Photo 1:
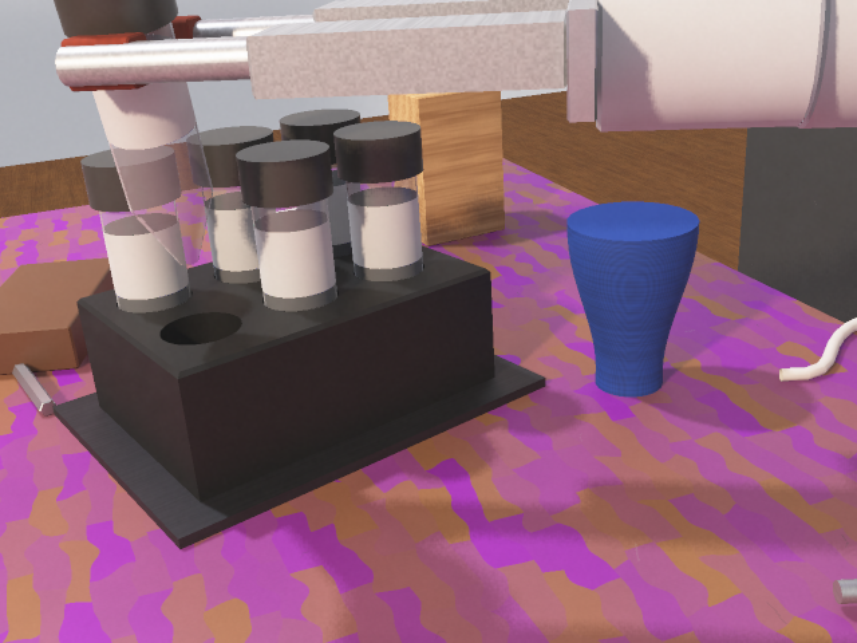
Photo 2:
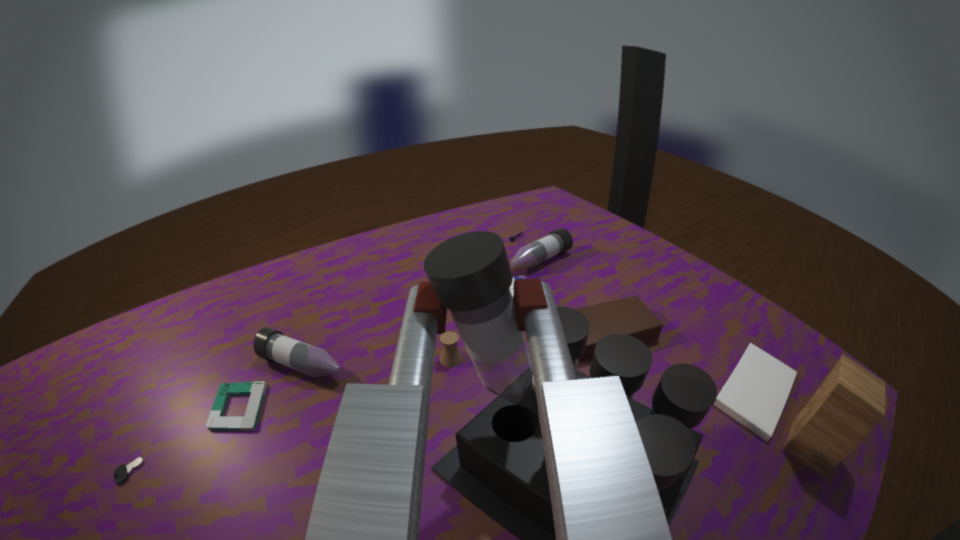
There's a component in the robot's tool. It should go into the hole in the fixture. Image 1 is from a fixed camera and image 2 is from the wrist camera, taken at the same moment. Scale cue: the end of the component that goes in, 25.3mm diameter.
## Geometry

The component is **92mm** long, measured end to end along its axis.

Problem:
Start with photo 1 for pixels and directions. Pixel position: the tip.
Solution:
(188, 260)
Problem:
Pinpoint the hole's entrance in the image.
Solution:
(201, 328)
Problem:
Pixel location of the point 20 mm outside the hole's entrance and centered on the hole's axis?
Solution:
(191, 270)
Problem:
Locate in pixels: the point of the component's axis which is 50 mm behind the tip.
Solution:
(147, 114)
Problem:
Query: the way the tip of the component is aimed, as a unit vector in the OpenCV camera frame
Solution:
[0.08, 0.79, 0.61]
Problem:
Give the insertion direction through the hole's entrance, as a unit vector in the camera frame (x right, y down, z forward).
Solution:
[0.06, 0.92, 0.39]
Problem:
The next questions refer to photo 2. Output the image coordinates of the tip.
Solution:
(515, 398)
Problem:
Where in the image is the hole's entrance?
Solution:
(514, 422)
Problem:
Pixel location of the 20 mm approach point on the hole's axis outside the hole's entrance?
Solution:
(516, 402)
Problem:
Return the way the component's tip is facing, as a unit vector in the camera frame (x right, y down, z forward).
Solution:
[0.27, 0.80, 0.54]
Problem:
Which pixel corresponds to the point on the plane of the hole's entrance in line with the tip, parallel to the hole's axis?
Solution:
(513, 422)
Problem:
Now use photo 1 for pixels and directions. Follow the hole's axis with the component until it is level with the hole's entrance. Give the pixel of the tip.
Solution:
(200, 328)
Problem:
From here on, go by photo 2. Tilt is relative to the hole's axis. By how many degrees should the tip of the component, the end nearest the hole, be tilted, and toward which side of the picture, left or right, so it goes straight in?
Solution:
14° to the left
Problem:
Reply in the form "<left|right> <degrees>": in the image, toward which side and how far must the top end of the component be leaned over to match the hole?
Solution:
right 14
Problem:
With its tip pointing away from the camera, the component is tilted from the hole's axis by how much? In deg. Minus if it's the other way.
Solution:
3
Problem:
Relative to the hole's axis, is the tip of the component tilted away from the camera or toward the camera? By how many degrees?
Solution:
Away, 3 deg
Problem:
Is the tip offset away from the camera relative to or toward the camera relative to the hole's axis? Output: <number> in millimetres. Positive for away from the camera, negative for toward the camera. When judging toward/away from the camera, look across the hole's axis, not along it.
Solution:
0.0
